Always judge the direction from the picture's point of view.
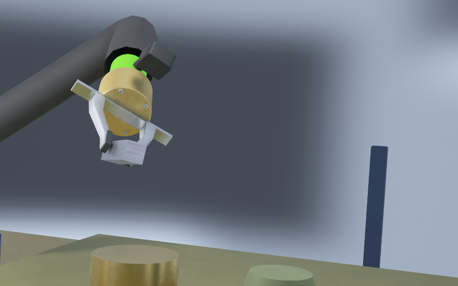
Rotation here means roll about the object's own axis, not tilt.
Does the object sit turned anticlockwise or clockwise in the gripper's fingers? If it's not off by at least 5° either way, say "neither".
Anticlockwise

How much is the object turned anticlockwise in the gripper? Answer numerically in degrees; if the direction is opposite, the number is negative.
14.7

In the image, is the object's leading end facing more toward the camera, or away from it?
Toward
